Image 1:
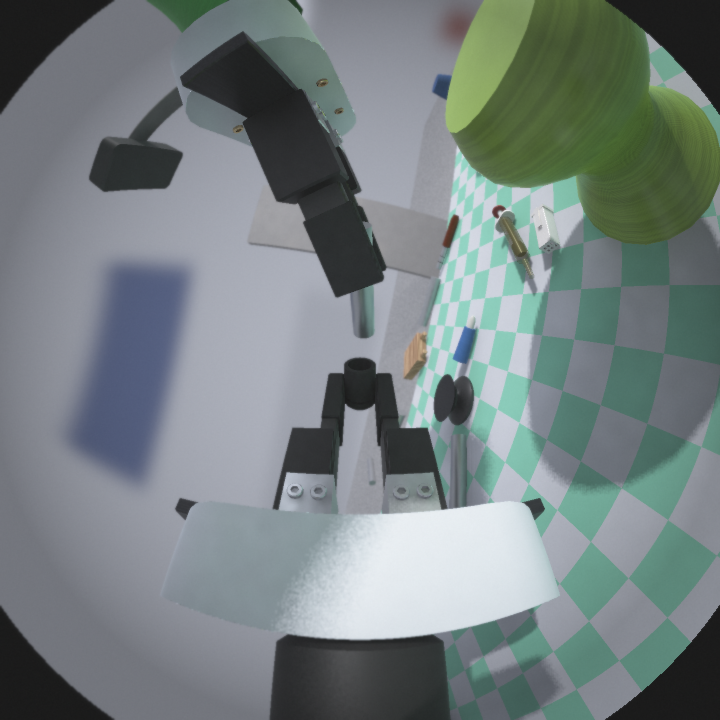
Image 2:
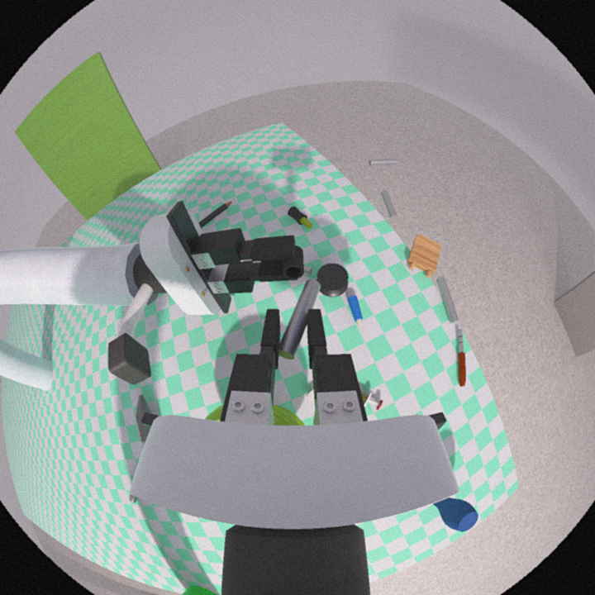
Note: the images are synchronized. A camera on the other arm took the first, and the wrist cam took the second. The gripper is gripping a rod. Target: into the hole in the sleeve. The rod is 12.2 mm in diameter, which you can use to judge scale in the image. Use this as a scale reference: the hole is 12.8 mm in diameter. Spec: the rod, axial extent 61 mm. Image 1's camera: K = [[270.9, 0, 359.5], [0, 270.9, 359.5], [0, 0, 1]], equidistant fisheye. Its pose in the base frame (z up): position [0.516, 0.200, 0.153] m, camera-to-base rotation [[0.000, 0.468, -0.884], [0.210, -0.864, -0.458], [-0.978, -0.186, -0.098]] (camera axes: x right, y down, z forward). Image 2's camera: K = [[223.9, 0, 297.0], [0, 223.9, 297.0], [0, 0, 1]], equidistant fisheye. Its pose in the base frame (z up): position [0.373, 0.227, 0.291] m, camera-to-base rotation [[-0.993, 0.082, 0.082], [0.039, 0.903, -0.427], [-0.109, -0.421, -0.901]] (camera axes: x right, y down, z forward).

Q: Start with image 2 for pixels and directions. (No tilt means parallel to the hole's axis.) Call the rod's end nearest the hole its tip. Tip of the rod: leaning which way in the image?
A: Right
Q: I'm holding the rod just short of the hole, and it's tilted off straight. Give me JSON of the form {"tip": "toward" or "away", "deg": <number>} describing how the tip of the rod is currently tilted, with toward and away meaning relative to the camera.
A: {"tip": "away", "deg": 2}
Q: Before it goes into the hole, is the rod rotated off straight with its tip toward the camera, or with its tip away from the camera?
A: It's rotated with its tip away from the camera.
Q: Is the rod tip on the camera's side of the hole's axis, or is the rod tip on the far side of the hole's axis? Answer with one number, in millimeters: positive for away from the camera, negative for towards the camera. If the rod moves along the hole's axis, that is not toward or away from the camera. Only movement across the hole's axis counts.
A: 1.1
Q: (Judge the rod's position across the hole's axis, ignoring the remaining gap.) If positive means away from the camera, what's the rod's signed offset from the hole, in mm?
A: +1.1 mm
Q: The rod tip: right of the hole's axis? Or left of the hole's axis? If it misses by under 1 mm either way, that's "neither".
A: right
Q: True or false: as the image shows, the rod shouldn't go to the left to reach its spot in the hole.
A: False
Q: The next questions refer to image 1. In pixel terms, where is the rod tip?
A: (363, 331)
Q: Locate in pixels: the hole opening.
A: (360, 364)
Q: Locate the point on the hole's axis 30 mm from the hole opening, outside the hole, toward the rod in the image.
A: (360, 310)
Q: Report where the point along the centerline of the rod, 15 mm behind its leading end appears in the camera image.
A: (362, 309)
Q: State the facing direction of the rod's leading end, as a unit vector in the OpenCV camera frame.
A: [0.05, 0.68, 0.73]
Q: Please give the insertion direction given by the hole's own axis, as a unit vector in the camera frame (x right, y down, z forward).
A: [0.00, 0.88, 0.47]
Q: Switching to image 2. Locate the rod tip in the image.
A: (312, 284)
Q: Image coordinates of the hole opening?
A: (293, 272)
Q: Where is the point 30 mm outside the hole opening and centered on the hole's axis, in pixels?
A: (293, 302)
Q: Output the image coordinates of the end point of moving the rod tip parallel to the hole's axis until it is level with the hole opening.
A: (312, 272)
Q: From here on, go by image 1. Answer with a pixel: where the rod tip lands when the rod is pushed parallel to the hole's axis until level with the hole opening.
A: (363, 351)
